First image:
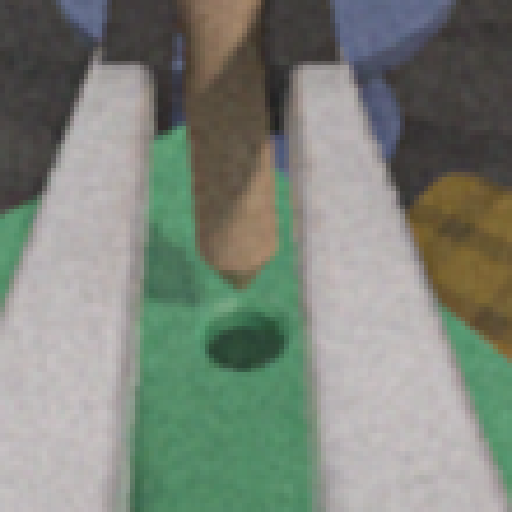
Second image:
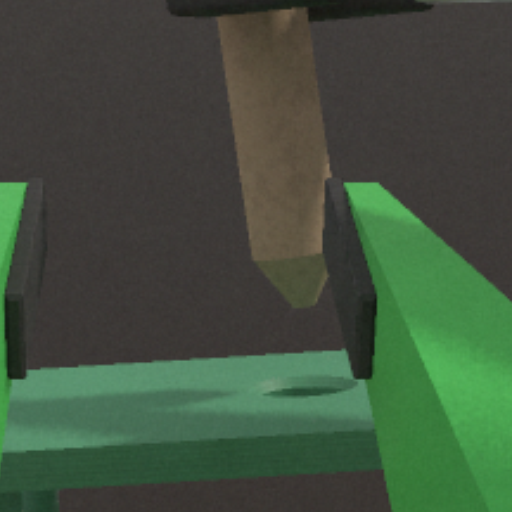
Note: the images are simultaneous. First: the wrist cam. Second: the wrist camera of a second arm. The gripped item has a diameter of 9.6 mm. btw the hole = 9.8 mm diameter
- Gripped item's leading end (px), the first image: [240, 283]
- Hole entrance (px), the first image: [242, 333]
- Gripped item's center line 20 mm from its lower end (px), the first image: [229, 139]
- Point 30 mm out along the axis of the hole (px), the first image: [233, 135]
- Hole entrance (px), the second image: [302, 386]
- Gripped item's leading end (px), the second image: [304, 306]
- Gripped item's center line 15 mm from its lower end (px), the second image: [284, 168]
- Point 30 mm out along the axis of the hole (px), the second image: [286, 108]
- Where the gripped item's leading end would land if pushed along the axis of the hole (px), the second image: [308, 386]
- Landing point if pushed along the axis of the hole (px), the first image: [242, 338]
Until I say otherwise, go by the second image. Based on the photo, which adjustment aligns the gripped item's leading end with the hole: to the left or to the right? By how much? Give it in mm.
0.6 mm left
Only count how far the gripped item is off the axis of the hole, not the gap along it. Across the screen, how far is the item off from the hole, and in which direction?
0.6 mm to the right
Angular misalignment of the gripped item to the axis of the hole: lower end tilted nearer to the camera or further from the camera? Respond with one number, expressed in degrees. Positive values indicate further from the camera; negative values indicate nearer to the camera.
-1
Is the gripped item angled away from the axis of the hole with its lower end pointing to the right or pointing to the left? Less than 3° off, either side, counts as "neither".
Right
